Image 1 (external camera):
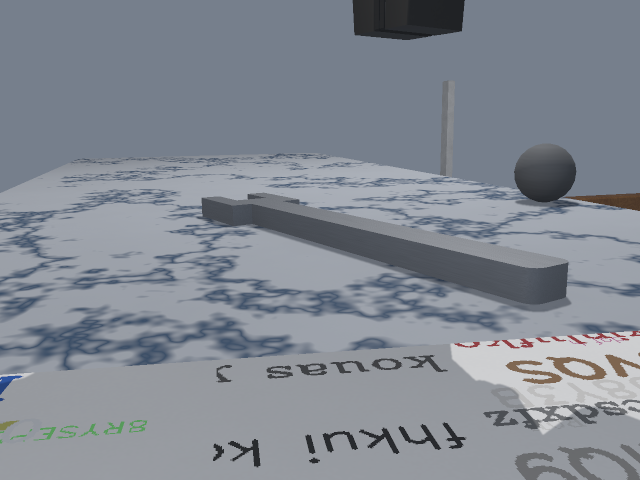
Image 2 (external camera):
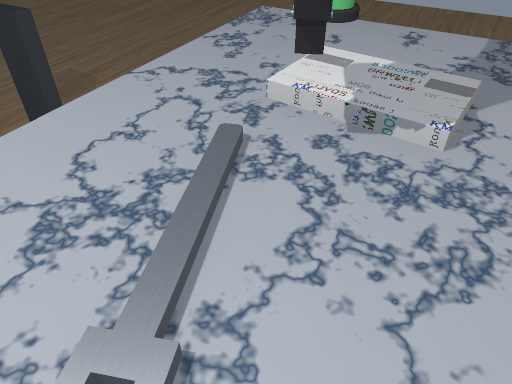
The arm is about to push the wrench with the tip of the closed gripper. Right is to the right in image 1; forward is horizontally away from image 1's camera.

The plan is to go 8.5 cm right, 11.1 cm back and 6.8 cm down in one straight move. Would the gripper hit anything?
No
